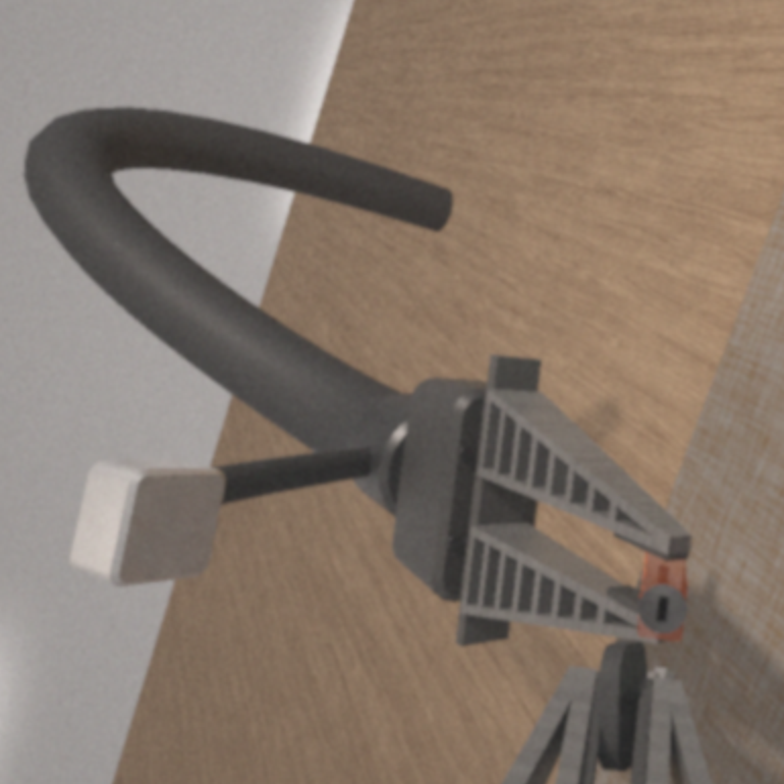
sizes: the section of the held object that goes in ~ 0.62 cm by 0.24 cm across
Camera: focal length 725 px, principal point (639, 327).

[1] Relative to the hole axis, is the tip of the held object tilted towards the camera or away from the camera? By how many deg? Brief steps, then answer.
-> Tip at (669, 677)
30 mm back along its center line: (633, 697)
If it were straight, that would be at (670, 753)
The difference has a component of 50.5 px towards the camera
At about 5.82 px/mm, that's 50.5 / 5.82 = 8.7 mm
Its rear end leans asin(8.7 / 30) = 17° that way, so its tip points away from the camera
Answer: Away, 17°
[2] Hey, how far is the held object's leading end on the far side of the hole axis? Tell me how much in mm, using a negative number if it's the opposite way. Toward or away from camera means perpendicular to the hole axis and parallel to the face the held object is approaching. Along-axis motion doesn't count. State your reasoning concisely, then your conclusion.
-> Tip at (669, 677), hole at (662, 609)
Gap along the axis ≈ 25.8 mm
Pushed straight in, it lands at (668, 631)
Its miss has a component of 22.3 px away from the camera
Scale that way ≈ 4.05 px/mm
Offset = 22.3 / 4.05 = 5.5 mm
Answer: 5.5
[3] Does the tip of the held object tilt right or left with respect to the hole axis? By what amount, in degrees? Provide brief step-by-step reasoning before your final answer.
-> Tip at (669, 677)
30 mm back along its center line: (633, 697)
If it were straight, that would be at (670, 753)
The difference has a component of 37.7 px left
At about 5.71 px/mm, that's 37.7 / 5.71 = 6.6 mm
Its rear end leans asin(6.6 / 30) = 13° that way, so its tip points right
Answer: Right, 13°
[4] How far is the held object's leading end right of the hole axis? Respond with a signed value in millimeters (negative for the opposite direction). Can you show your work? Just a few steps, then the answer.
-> Tip at (669, 677), hole at (662, 609)
Gap along the axis ≈ 25.8 mm
Pushed straight in, it lands at (668, 631)
Its miss has a component of 6.0 px right
Scale that way ≈ 3.99 px/mm
Offset = 6.0 / 3.99 = 1.5 mm
Answer: 1.5
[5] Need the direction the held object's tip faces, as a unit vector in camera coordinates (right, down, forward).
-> [0.25, 0.32, 0.91]
